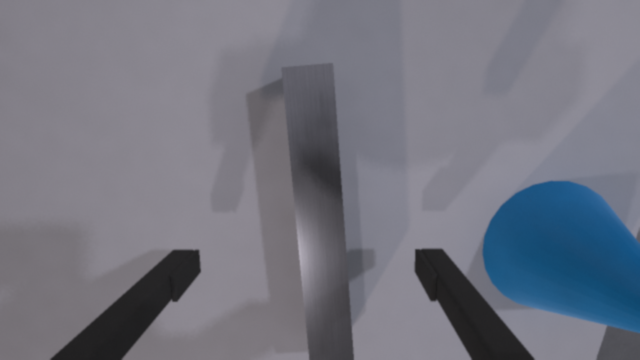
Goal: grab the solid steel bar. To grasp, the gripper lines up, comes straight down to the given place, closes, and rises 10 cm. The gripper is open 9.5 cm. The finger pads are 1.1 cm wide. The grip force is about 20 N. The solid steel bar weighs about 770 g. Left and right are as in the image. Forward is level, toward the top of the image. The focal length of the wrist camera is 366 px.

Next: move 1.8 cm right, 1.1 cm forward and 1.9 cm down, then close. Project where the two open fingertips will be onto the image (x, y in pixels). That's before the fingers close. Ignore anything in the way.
(249, 224) and (444, 222)

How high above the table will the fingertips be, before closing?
2.0 cm

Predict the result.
It's held firmly, and lifts cleanly.
